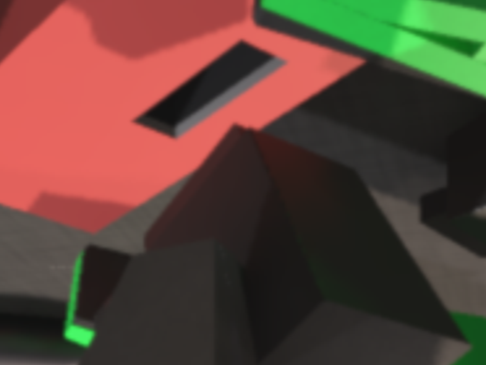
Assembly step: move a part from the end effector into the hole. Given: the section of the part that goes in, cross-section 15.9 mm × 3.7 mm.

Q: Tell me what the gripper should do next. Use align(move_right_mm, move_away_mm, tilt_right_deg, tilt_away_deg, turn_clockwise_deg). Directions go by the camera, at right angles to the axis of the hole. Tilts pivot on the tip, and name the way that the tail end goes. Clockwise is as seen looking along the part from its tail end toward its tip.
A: align(0.0, 0.0, -12, 17, 1)

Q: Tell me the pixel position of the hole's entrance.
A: (205, 93)

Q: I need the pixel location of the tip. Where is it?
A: (202, 186)

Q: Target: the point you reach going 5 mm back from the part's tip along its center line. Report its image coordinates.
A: (213, 225)

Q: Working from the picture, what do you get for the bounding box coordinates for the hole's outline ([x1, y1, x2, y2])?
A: [140, 45, 277, 134]

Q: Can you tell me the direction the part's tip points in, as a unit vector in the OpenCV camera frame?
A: [-0.19, -0.85, 0.49]

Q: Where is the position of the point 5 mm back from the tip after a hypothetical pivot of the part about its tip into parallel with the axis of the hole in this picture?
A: (201, 235)

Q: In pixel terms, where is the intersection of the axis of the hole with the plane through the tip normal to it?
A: (202, 186)

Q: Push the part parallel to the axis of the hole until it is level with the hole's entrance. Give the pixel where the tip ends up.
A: (205, 93)

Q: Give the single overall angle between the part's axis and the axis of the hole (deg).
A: 21.2
